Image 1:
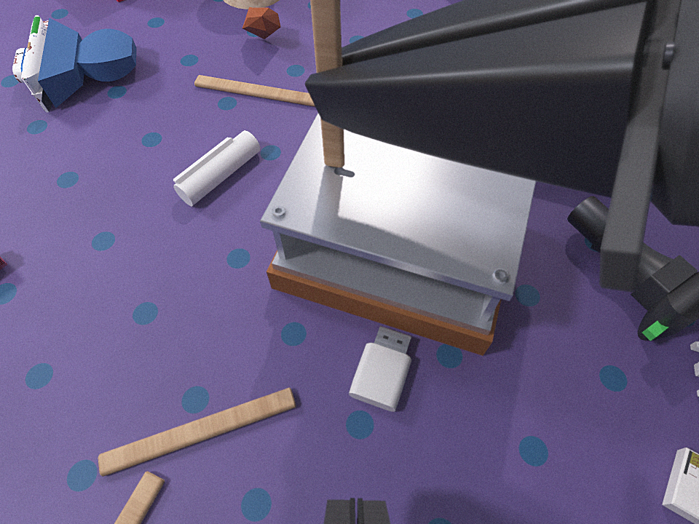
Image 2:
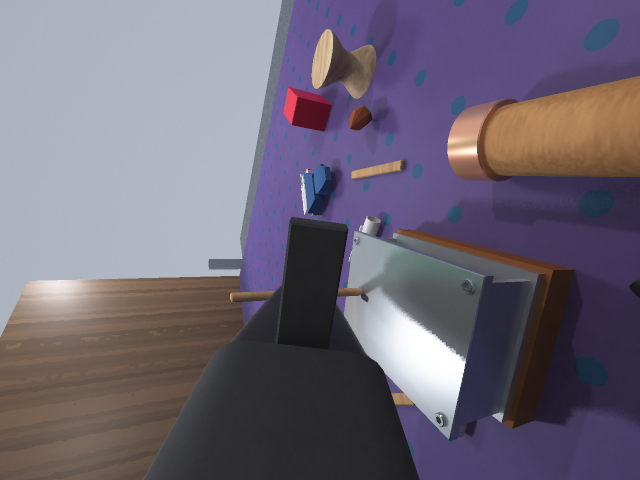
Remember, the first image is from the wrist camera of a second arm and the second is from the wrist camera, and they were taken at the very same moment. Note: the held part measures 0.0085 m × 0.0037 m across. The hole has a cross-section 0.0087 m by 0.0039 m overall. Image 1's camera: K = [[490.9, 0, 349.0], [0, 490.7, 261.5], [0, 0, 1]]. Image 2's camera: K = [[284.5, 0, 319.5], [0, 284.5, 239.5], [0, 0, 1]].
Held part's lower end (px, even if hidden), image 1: (334, 164)
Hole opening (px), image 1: (344, 172)
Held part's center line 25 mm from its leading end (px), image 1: (331, 115)
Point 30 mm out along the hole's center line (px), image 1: (343, 115)
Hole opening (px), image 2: (364, 297)
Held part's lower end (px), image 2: (359, 291)
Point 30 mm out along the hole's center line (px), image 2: (319, 300)
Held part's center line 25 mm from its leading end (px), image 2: (322, 293)
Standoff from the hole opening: 1 mm
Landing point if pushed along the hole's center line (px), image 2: (360, 291)
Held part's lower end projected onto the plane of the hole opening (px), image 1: (334, 165)
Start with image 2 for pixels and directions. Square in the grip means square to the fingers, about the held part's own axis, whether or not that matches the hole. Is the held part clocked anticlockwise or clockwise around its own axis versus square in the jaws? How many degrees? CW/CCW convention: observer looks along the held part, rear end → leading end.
Anticlockwise, 12 degrees
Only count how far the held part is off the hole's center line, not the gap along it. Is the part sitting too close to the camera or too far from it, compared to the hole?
Too far
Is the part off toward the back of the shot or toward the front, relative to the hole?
Toward the back
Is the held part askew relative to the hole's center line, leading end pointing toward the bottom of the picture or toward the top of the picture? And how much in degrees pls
0 degrees
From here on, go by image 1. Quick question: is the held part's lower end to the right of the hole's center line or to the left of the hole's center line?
Left
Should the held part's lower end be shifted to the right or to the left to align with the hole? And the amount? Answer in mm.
Right, 4 mm
